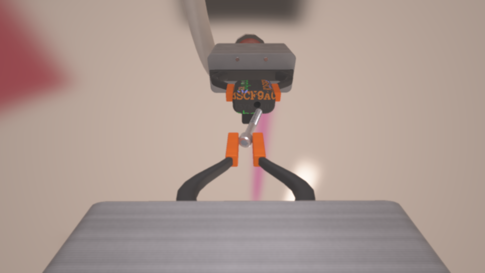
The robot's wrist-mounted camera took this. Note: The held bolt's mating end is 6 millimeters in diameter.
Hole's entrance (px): (257, 104)
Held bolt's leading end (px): (258, 111)
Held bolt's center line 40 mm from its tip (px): (245, 141)
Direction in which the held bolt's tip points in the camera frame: [0.29, -0.59, 0.75]
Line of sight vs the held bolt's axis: 33°
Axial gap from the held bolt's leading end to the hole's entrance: 15.9 mm
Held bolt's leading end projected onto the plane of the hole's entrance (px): (257, 103)
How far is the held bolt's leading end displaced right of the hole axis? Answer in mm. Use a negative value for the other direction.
0.7
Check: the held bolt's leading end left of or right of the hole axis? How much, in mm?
Right, 0.7 mm
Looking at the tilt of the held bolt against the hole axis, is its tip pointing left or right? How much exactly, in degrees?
Right, 17°
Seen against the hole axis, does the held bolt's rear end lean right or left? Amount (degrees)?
Left, 17°
